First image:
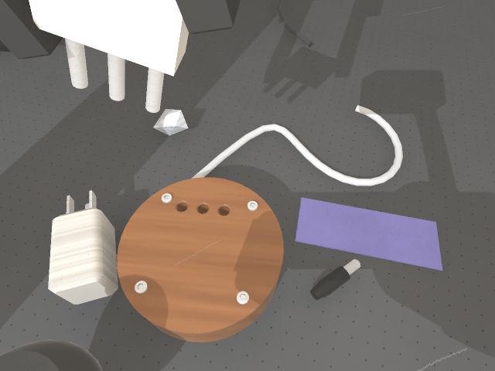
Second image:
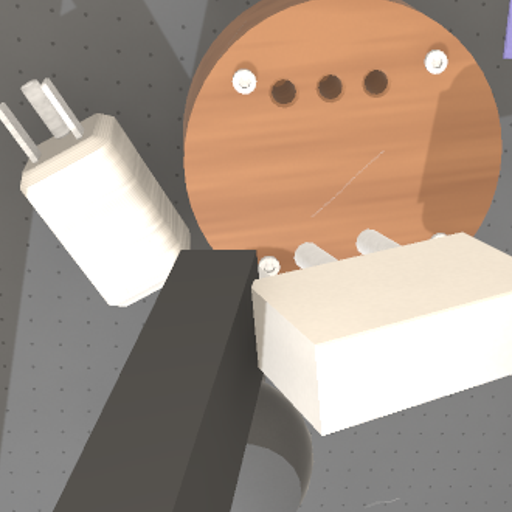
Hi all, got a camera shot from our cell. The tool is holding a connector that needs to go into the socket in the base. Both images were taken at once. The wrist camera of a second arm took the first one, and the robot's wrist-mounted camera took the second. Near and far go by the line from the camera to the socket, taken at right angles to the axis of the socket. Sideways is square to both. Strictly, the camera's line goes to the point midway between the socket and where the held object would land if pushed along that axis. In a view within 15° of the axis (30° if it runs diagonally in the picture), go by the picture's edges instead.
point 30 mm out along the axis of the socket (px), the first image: [196, 176]
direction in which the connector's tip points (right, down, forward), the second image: [-0.49, -0.38, 0.78]
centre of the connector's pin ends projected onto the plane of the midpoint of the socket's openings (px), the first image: [168, 216]

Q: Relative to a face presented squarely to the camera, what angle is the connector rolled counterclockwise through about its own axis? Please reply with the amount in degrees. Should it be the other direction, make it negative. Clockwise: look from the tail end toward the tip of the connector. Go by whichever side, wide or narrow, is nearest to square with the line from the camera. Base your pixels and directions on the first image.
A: -21.4
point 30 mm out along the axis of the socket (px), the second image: [351, 118]
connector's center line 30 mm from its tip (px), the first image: [115, 7]
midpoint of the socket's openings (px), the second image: [330, 87]
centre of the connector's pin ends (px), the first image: [117, 96]
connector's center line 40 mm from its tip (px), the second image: [429, 343]
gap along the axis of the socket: 0.0838 m
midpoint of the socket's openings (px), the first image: [203, 208]
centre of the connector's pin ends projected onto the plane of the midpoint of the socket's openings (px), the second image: [263, 124]
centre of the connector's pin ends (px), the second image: [306, 255]

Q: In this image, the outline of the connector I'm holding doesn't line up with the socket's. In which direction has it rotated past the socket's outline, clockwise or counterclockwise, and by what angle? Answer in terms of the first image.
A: Clockwise, 2.4°.

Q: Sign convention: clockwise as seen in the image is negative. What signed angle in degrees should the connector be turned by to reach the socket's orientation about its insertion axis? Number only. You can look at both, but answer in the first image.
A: 2.4

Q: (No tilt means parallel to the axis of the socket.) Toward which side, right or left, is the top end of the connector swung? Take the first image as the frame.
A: right

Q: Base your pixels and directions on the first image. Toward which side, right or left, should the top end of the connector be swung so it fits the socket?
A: left
